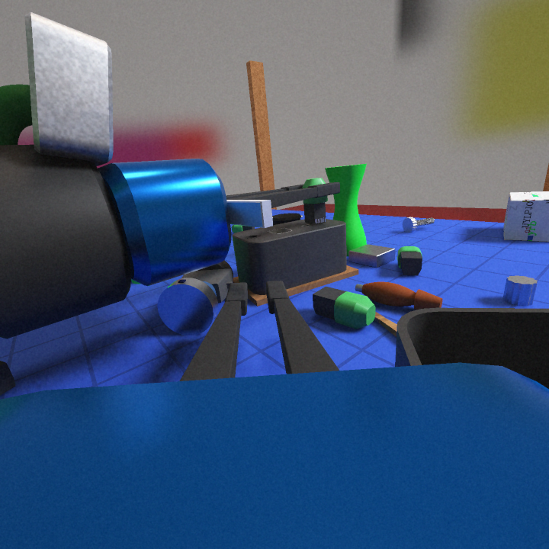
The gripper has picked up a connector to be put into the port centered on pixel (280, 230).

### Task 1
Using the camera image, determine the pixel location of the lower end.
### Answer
(316, 222)
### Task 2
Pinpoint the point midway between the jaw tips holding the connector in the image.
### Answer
(320, 188)
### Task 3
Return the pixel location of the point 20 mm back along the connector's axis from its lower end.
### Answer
(315, 198)
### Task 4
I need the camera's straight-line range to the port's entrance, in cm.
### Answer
22.9 cm
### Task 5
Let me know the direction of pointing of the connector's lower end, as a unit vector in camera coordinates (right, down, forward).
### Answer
[0.11, 0.94, 0.33]
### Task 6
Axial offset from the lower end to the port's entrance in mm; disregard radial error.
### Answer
1.5 mm
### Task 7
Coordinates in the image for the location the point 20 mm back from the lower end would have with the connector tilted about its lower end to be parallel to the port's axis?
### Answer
(315, 197)
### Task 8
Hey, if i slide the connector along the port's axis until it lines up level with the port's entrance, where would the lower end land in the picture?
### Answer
(316, 223)
